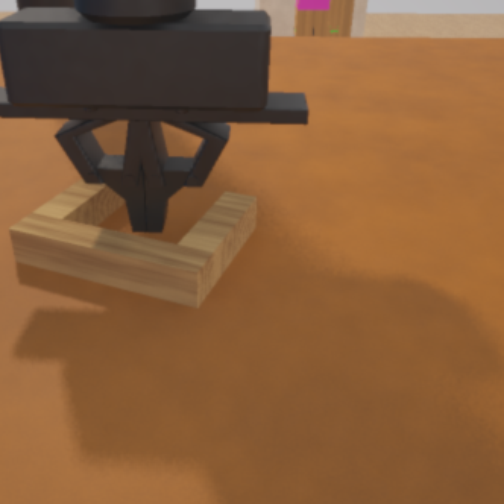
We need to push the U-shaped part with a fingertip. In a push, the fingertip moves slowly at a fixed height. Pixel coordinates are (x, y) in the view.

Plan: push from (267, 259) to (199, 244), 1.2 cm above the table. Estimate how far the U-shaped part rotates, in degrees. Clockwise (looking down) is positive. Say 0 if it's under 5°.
0
